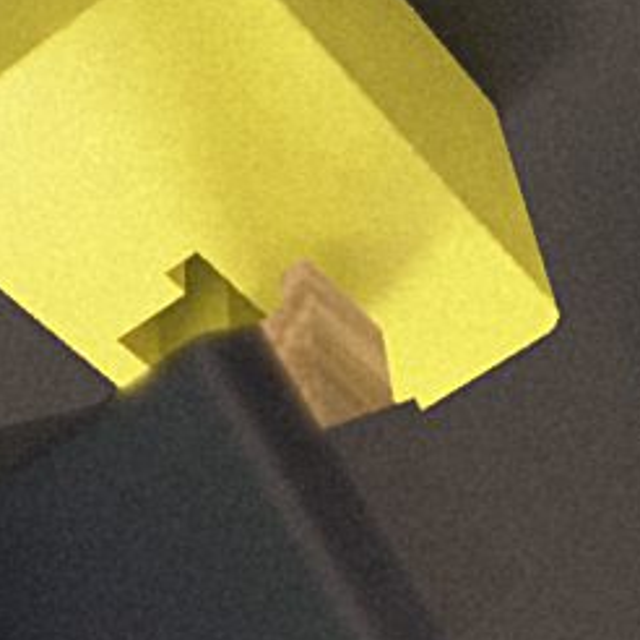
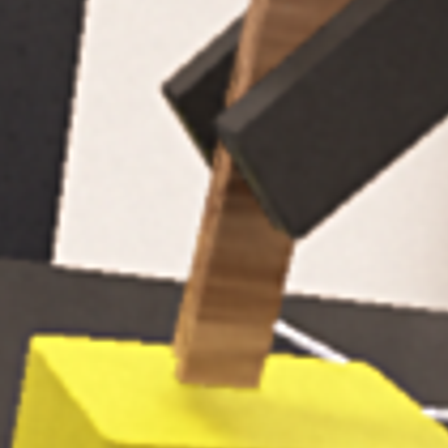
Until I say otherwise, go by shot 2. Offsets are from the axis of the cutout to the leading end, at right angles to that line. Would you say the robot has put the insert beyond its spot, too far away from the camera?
No
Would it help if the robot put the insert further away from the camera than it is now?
Yes
